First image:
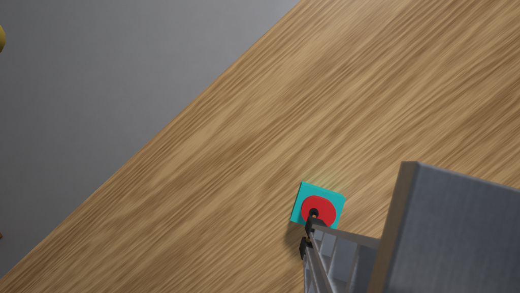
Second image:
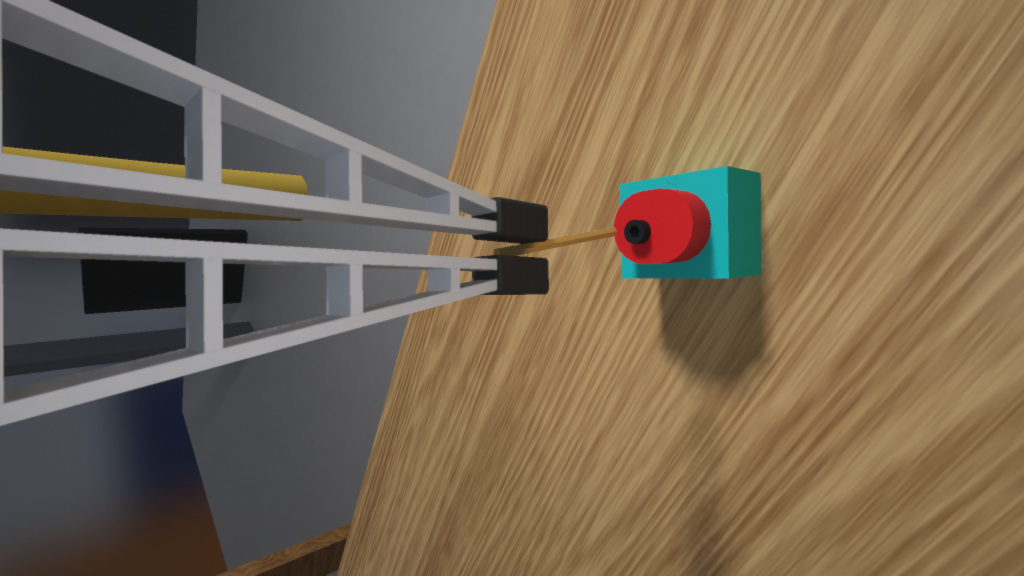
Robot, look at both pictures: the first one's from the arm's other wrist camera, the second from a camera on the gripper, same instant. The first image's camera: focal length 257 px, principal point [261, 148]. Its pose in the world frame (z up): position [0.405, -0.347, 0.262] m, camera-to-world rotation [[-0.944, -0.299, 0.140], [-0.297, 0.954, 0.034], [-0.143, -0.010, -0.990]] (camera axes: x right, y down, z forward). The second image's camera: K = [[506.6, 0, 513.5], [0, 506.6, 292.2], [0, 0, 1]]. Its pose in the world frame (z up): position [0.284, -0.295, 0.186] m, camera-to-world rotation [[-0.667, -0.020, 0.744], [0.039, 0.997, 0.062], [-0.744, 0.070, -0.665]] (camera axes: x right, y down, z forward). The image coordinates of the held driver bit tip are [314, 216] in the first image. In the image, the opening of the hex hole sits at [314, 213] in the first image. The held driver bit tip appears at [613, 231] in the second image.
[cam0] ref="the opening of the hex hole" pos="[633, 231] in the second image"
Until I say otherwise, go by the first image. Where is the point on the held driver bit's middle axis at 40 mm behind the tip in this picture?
[308, 238]
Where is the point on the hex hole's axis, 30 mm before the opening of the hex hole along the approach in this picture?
[316, 224]
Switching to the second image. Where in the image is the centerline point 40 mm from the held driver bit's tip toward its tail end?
[506, 252]
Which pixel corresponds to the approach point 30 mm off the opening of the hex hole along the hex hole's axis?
[569, 230]
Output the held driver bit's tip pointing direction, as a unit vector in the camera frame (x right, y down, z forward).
[0.80, -0.20, 0.57]
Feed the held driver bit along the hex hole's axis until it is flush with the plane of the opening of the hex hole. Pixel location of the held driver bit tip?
[632, 231]
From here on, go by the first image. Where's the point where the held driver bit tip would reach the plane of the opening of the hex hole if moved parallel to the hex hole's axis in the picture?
[313, 213]
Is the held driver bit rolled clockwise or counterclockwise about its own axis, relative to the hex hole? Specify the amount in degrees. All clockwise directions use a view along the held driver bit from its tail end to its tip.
Can't tell exactly from this view: probably between 19 degrees clockwise and 9 degrees counterclockwise. A closer look or another angle would help.
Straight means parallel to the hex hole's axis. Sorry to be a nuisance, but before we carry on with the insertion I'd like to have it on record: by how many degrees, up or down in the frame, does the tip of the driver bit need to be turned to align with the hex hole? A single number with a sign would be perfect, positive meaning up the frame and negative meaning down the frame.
-5°
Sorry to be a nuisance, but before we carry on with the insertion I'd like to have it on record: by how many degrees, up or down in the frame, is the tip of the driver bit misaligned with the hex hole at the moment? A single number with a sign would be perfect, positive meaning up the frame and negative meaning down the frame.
+5°
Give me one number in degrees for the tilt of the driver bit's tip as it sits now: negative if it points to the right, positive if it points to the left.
-8°
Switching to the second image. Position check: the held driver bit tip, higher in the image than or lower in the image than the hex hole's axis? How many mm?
lower, 0.1 mm
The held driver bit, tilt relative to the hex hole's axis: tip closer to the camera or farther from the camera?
closer
